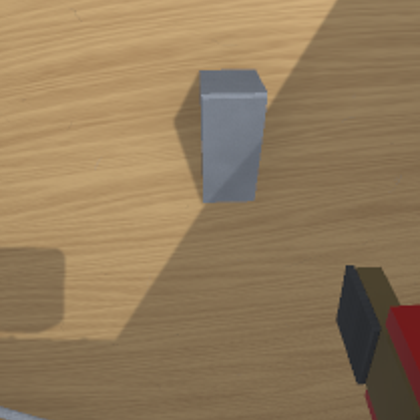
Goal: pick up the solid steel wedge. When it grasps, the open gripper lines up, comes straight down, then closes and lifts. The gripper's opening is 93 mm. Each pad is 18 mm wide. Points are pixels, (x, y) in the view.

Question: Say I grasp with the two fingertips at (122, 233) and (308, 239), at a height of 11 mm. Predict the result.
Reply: The fingers miss it, and close on air.
